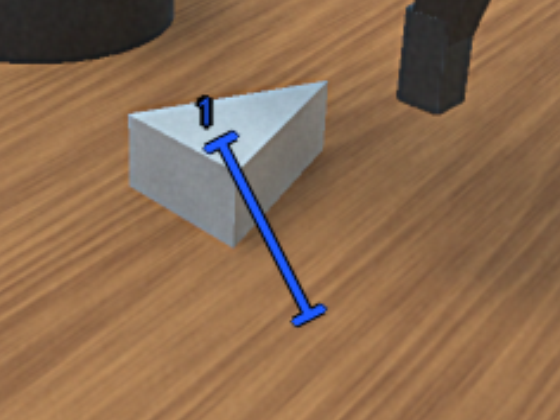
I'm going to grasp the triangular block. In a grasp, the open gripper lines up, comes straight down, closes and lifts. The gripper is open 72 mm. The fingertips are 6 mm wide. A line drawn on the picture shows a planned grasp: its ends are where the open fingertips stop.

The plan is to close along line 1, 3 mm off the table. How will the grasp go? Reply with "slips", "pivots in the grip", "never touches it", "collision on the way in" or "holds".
holds
